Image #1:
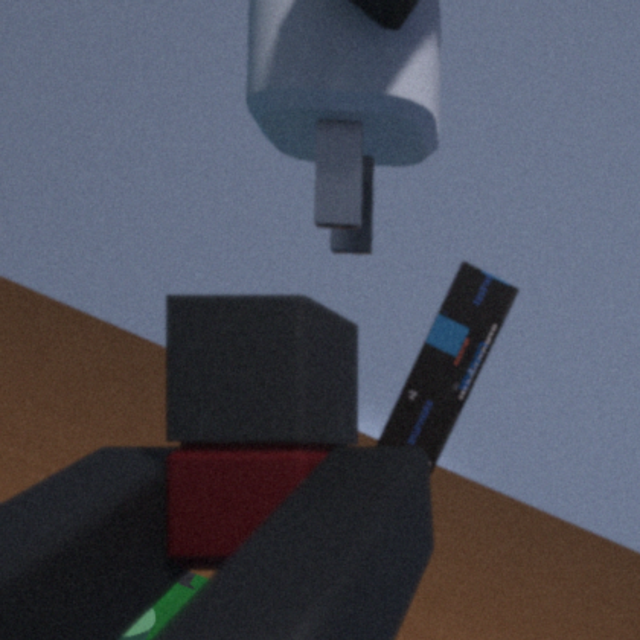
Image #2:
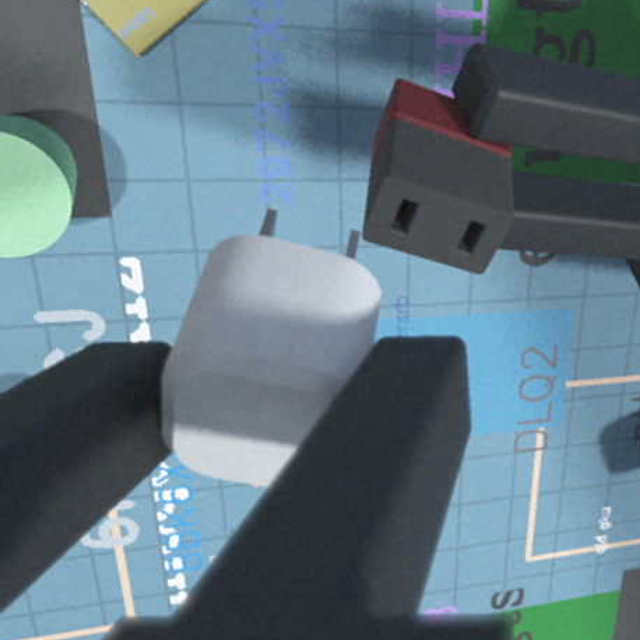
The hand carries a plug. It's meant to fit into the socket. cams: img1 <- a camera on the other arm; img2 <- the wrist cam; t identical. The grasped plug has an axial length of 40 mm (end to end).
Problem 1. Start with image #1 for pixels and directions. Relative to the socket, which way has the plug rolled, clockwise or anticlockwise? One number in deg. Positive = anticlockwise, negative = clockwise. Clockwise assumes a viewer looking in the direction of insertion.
6

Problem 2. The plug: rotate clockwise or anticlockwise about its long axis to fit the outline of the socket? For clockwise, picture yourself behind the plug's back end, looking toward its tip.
clockwise

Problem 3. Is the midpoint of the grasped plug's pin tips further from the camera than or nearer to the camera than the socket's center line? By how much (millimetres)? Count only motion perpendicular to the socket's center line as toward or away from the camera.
19.7 mm further

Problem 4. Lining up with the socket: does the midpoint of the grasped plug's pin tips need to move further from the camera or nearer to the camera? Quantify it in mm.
19.7 mm nearer

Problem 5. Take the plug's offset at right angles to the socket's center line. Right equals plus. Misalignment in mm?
9.6 mm

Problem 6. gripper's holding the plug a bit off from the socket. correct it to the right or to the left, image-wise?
to the left

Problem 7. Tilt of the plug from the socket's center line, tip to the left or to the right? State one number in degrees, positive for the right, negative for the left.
-1

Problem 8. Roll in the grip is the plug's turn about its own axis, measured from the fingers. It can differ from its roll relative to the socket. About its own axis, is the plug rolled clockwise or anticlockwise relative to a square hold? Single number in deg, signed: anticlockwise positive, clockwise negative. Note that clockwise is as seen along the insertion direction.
-21

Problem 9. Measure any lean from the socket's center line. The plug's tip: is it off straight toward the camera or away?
Toward, by 3°.
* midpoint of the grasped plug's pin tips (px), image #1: (344, 241)
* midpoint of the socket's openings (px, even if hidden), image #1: (271, 312)
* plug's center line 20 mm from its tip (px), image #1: (347, 110)
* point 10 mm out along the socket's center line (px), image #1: (271, 232)
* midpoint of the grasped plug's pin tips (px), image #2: (312, 233)
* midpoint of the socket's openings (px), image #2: (437, 228)
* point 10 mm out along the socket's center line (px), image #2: (436, 267)
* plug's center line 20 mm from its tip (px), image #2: (287, 325)
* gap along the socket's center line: 14.1 mm
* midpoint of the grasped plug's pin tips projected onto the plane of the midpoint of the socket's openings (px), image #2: (322, 176)
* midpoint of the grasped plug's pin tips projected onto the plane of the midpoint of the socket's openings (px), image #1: (344, 335)

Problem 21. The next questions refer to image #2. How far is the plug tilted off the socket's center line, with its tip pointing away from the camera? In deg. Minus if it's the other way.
1

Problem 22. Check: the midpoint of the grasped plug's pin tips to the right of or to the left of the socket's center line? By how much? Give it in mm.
20.4 mm left

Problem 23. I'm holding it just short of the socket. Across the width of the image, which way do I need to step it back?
To the right.
